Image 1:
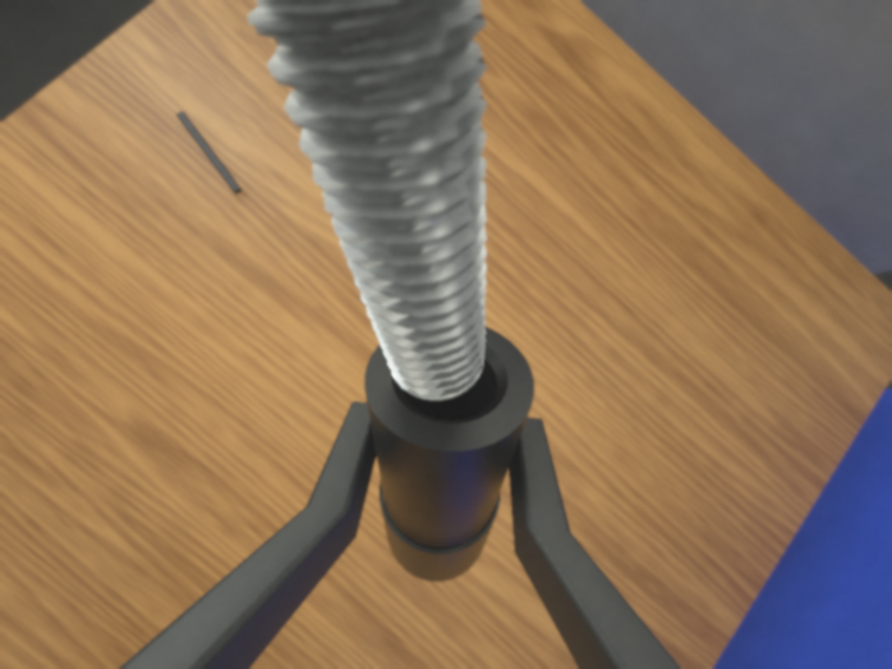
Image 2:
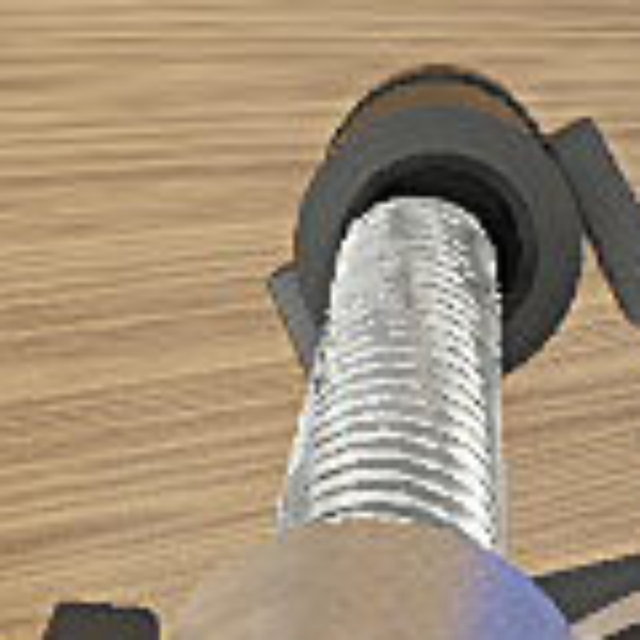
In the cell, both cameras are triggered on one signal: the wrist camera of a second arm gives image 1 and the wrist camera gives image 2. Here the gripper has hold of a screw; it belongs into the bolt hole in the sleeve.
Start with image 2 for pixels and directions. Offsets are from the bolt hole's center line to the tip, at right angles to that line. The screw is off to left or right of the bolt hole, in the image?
Left
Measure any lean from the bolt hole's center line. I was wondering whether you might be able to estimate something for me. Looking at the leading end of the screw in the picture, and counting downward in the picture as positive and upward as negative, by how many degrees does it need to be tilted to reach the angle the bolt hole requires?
+13°
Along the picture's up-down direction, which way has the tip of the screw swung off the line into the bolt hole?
Upward
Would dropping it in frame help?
No
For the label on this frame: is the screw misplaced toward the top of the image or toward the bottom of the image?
Bottom
